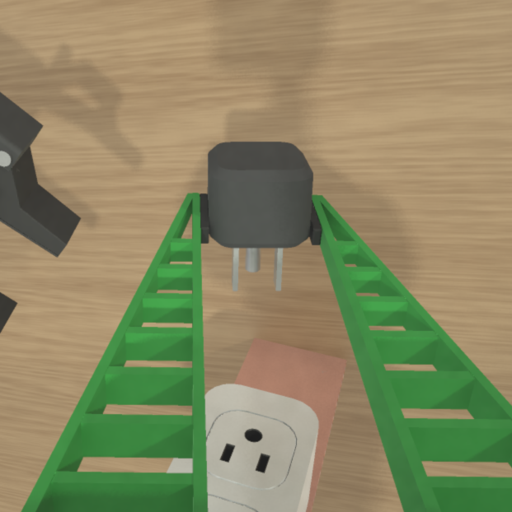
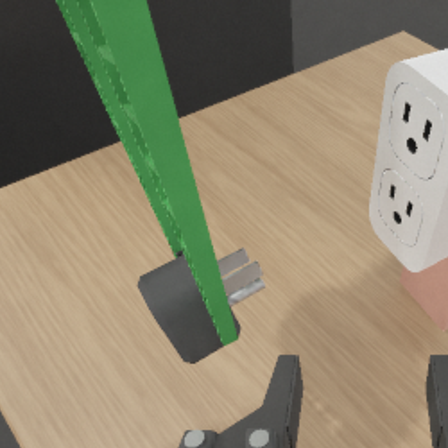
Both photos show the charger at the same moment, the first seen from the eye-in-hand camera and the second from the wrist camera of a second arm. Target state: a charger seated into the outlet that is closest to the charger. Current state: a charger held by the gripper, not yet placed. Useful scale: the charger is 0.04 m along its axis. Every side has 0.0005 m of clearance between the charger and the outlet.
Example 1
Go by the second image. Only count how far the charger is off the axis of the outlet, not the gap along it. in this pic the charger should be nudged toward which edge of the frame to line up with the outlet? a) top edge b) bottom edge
a

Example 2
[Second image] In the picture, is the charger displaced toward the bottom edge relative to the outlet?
Yes

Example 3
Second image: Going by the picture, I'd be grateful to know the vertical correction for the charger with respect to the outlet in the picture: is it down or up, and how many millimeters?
Up, 0.8 mm

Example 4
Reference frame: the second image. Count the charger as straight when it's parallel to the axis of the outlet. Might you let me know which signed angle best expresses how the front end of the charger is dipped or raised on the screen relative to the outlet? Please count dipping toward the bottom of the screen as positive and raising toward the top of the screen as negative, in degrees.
-5°

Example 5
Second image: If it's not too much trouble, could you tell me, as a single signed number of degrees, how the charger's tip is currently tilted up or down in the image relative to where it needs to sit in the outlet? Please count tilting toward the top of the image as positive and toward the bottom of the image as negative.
+5°

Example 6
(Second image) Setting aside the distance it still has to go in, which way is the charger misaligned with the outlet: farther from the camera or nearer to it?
Nearer

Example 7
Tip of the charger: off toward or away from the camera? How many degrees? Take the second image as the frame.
Toward, 2°
